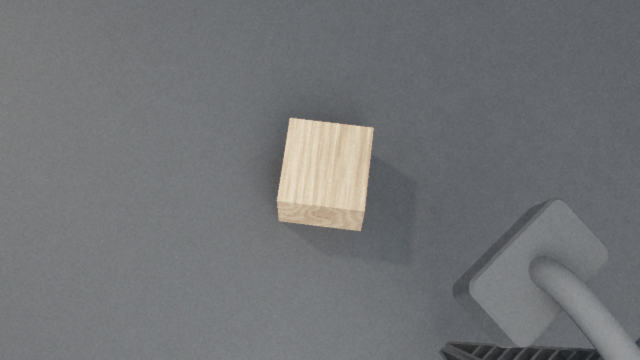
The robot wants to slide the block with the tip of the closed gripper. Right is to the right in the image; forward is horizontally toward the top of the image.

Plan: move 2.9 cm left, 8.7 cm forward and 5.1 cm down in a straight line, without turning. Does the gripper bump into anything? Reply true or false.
true
